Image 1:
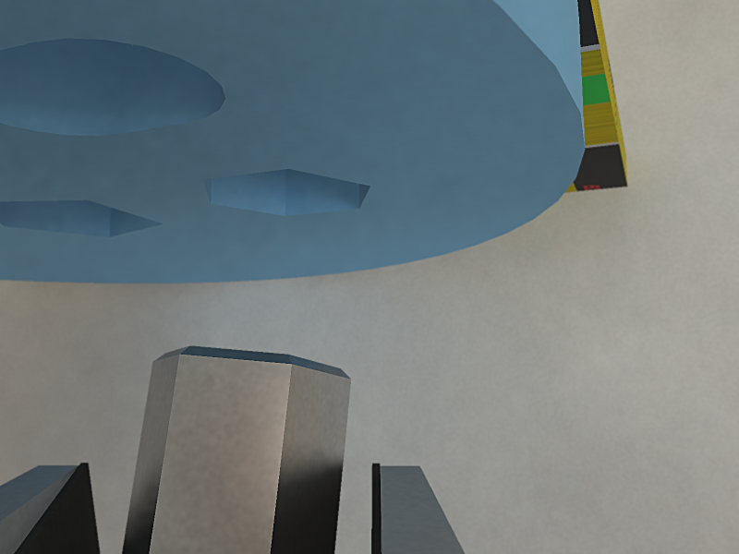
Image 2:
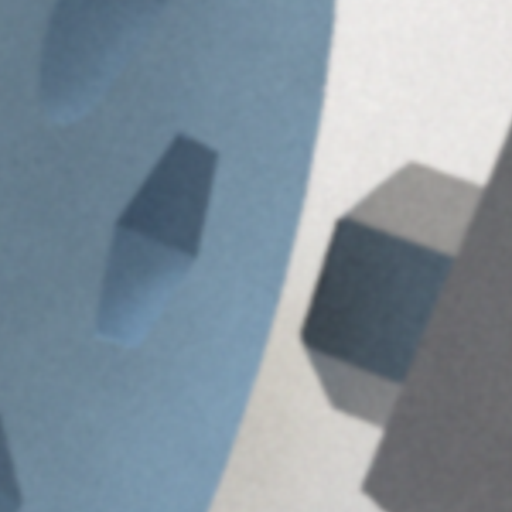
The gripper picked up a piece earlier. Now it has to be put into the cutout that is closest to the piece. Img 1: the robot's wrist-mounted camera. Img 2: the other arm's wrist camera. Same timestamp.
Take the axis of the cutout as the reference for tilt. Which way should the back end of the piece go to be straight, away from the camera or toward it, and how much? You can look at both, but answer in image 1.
Away from the camera, 5 degrees.
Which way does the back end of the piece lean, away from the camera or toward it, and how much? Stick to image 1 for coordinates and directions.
Toward the camera, 5 degrees.
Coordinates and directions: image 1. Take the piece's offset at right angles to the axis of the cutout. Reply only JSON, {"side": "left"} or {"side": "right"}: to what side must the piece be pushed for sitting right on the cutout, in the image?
{"side": "right"}
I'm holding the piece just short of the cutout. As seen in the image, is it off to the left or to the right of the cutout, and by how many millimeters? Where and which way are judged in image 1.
To the left, 4 mm
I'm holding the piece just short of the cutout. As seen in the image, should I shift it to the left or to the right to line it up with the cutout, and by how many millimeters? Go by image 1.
To the right, 4 mm
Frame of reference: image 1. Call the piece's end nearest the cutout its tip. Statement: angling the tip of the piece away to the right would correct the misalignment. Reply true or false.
false
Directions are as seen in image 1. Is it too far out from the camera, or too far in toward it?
Too far in toward the camera, 7 mm.
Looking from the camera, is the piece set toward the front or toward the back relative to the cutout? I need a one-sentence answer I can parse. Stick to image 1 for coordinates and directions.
It is set toward the front.
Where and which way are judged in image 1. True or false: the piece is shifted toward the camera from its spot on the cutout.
True
